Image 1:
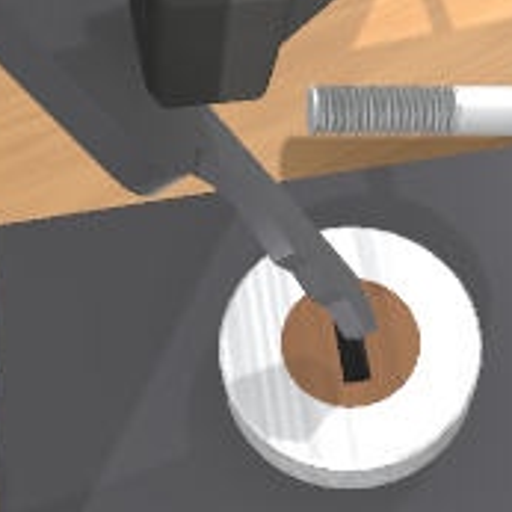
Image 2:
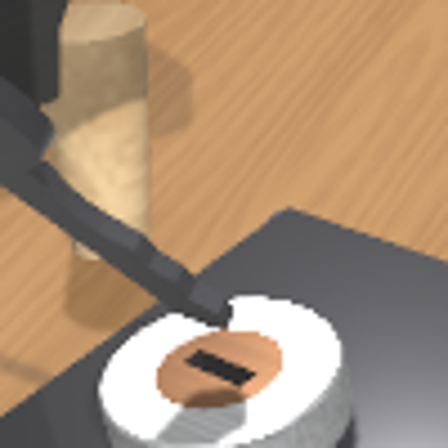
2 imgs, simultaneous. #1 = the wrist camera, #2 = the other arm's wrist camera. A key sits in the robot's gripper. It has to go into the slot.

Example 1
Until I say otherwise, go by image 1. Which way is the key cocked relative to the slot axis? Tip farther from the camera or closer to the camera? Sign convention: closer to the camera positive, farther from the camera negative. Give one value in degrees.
15
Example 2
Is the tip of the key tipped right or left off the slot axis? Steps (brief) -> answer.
Tip at [366, 325]
30 mm back along its center line: [183, 121]
If it were straight, that would be at [374, 162]
The difference has a component of 199.6 px left
At about 12.67 px/mm, that's 199.6 / 12.67 = 15.8 mm
Its back end leans asin(15.8 / 30) = 32° that way, so its tip points right
Answer: Right
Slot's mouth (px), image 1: [350, 341]
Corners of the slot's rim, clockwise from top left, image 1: [330, 304], [356, 300], [371, 380], [344, 384]
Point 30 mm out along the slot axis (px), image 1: [353, 192]
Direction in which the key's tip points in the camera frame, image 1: [0.62, 0.61, 0.50]
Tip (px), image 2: [224, 320]
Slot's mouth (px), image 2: [219, 368]
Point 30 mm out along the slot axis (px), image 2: [162, 127]
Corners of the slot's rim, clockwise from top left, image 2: [182, 362], [199, 349], [258, 373], [240, 387]
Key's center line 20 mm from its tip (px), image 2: [85, 218]
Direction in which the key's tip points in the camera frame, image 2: [0.68, 0.49, 0.54]
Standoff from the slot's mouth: 5.9 mm
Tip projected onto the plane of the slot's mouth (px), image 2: [235, 364]
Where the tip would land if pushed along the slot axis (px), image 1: [365, 349]
